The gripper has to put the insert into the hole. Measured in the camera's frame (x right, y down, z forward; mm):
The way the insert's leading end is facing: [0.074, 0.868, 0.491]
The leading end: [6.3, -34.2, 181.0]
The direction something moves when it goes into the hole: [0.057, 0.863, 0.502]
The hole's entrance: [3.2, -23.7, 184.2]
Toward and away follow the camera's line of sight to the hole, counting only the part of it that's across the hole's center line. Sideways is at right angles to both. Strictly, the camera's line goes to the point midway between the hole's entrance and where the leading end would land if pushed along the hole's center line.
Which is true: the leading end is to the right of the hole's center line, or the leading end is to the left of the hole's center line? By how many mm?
3.6 mm right

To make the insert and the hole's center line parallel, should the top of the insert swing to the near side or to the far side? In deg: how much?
1 deg to the near side

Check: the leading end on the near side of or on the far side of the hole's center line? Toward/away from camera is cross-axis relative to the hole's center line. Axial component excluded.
Far side

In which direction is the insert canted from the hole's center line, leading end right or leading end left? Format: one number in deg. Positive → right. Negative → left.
1
